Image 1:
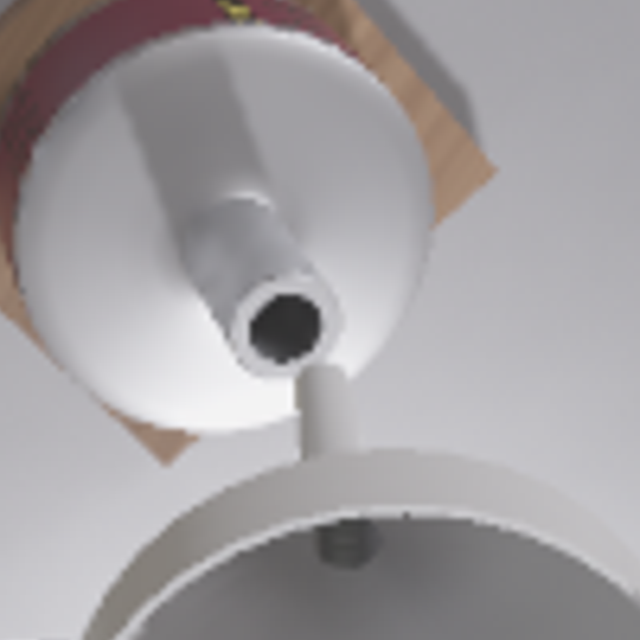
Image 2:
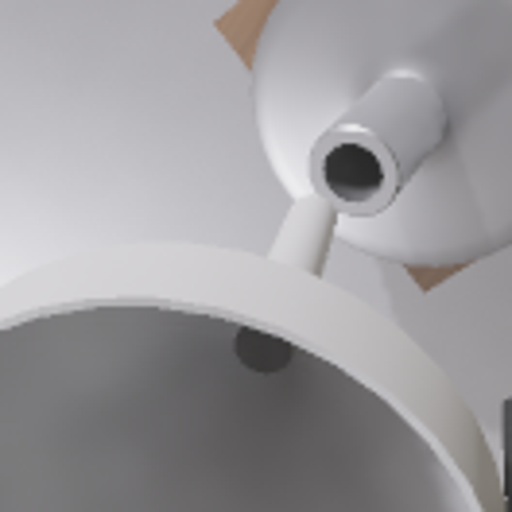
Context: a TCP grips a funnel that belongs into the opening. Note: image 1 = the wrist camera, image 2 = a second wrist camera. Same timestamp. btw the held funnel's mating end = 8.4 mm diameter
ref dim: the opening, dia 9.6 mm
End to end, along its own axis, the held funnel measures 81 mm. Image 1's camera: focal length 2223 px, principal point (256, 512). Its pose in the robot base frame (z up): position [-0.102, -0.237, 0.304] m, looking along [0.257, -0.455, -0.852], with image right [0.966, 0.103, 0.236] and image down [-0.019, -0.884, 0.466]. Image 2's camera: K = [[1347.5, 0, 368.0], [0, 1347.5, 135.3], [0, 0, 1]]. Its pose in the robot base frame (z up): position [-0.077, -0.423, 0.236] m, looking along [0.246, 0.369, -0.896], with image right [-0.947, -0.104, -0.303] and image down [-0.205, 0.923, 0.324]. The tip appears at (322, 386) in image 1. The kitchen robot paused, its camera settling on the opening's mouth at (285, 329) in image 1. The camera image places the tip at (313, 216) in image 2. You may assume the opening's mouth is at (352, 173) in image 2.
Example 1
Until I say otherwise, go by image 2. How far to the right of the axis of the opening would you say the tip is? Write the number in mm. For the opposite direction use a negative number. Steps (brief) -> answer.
Tip at (313, 216), opening at (352, 173)
Gap along the axis ≈ 17.2 mm
Pushed straight in, it lands at (352, 173)
Its miss has a component of 0.4 px left
Scale that way ≈ 6.36 px/mm
Offset = 0.4 / 6.36 = 0.1 mm
=> -0.1
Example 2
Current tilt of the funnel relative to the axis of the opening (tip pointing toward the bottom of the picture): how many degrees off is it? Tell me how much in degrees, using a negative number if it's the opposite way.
0
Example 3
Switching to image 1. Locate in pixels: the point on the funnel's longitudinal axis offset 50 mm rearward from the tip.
(357, 604)
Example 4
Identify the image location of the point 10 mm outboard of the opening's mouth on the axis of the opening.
(306, 361)
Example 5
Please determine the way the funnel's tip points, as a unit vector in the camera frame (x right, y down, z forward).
[-0.04, -0.48, 0.88]
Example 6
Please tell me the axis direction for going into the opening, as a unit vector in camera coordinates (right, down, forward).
[-0.24, -0.47, 0.85]
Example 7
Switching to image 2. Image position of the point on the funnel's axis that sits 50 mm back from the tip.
(241, 406)
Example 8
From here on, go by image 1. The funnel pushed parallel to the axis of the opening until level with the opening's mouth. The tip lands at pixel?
(286, 328)
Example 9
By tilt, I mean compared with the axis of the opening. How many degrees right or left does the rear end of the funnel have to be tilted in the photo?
11° right.
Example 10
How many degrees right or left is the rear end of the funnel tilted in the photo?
11° left.
